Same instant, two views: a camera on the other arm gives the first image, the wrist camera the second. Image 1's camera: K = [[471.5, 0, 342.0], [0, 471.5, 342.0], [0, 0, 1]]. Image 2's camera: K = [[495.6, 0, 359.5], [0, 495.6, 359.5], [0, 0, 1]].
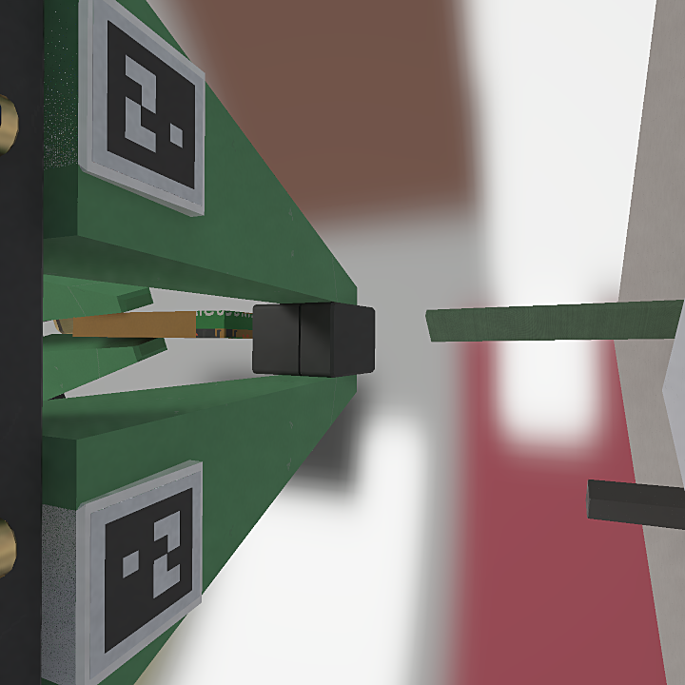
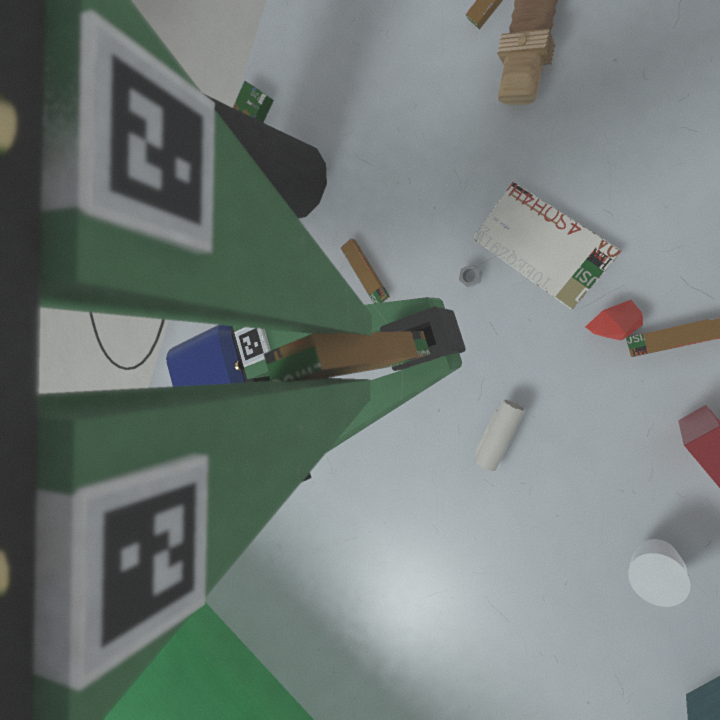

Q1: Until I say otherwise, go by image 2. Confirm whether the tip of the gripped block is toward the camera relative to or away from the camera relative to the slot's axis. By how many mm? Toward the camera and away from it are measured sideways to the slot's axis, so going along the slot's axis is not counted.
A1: toward, 3 mm

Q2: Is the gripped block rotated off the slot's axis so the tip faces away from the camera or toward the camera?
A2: toward

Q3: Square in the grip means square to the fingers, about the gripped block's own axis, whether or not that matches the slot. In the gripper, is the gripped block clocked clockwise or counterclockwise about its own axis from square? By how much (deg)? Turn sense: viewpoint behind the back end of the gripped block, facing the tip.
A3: counterclockwise, 19°

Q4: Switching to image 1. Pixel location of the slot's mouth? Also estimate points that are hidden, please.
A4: [280, 339]

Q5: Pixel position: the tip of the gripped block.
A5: [240, 325]

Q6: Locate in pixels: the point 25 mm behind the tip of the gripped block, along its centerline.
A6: [177, 325]

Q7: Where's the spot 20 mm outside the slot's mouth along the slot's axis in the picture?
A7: [226, 338]

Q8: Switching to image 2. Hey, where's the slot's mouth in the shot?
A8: [414, 339]

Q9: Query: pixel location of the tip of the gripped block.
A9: [408, 349]

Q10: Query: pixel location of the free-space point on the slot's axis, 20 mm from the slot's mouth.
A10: [395, 339]

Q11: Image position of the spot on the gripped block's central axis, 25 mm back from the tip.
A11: [375, 352]

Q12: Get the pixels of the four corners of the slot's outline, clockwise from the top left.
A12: [393, 334], [429, 321], [436, 344], [400, 356]

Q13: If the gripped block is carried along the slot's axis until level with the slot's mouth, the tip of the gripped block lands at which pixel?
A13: [423, 348]

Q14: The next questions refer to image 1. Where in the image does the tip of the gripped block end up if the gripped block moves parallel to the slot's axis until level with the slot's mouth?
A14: [285, 324]
